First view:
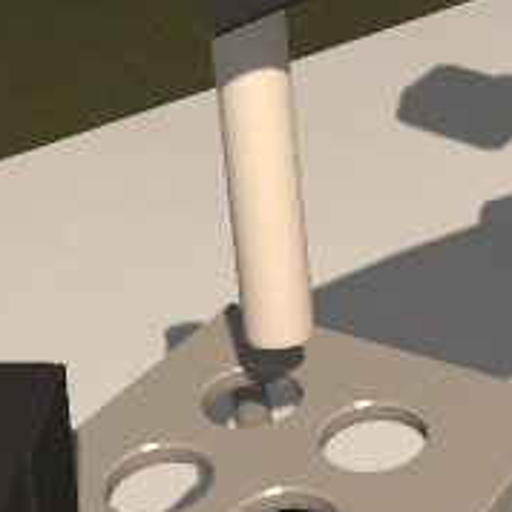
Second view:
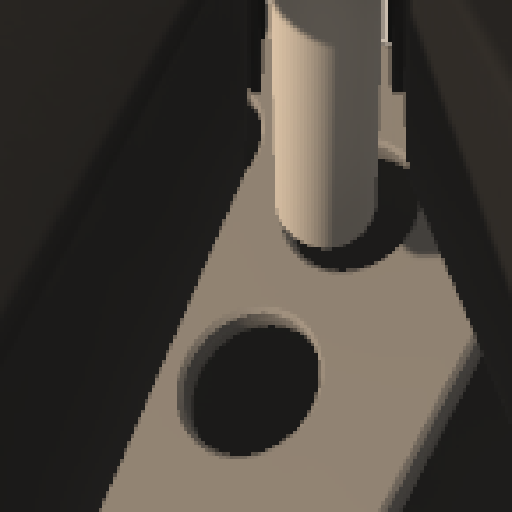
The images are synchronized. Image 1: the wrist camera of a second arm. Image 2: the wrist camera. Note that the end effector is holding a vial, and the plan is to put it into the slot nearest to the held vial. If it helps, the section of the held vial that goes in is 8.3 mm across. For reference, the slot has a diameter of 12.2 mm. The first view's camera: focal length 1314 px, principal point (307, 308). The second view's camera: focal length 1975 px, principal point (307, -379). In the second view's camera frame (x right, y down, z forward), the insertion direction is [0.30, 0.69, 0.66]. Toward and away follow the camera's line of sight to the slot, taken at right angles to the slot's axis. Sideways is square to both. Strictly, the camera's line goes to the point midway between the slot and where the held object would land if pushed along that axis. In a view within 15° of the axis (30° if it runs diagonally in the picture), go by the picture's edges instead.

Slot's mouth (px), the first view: (251, 394)
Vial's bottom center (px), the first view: (280, 339)
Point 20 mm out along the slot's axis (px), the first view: (226, 251)
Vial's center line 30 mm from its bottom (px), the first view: (253, 81)
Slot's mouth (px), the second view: (351, 203)
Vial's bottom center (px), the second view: (325, 207)
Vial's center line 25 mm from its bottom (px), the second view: (326, 35)
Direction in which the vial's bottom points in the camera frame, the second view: [0.00, 0.72, 0.69]
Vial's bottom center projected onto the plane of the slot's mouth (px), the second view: (352, 250)
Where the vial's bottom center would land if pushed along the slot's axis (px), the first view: (288, 392)
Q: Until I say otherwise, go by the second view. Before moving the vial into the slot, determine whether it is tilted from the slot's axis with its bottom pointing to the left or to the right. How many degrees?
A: Left, 15.5°
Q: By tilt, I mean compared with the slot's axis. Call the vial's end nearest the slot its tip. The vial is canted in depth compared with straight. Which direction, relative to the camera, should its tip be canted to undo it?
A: Toward the camera
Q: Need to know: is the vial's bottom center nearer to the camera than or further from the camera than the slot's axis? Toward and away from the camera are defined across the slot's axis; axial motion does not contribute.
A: Nearer
